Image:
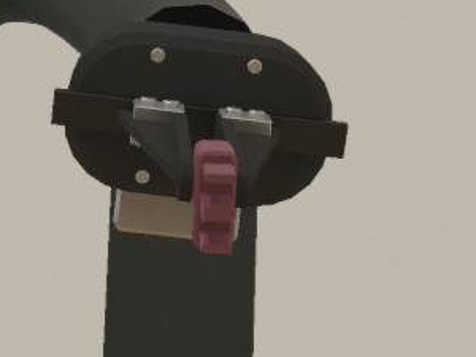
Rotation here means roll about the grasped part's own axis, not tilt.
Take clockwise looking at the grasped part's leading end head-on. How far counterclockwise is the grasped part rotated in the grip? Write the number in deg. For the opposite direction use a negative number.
4.4

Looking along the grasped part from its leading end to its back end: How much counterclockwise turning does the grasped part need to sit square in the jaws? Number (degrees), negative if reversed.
-4.4

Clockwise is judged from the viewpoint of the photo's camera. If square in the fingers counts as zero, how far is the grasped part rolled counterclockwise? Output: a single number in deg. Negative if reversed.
4.4

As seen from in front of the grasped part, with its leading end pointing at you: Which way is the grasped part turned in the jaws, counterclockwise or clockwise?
counterclockwise
